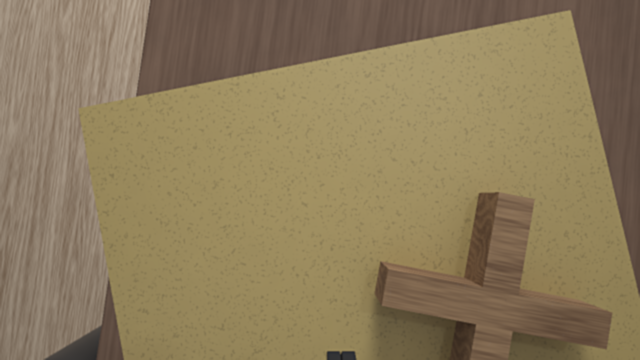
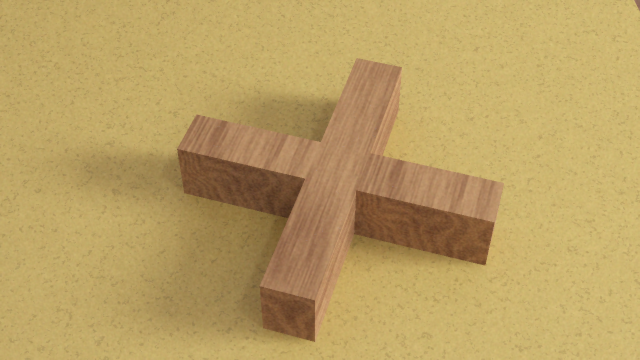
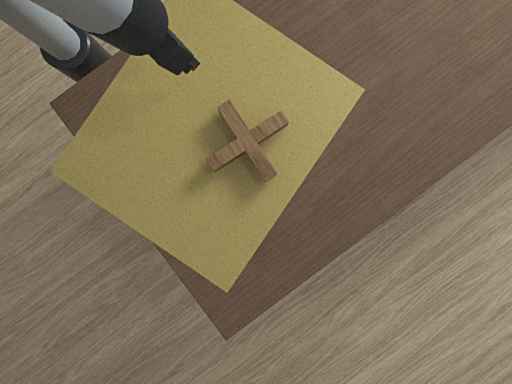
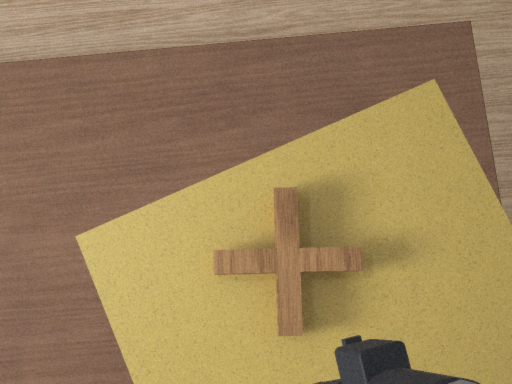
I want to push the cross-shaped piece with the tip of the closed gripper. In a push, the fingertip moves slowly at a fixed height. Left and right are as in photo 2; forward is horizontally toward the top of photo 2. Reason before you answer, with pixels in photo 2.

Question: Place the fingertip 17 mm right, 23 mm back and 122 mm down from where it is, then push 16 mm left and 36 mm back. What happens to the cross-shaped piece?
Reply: Center of mass: (337, 188)
Path: (406, 56) to (380, 101)
The line of the push goes through the center of mass.
That leaves almost no lever to turn it.
Answer: It slides along with almost no turn.
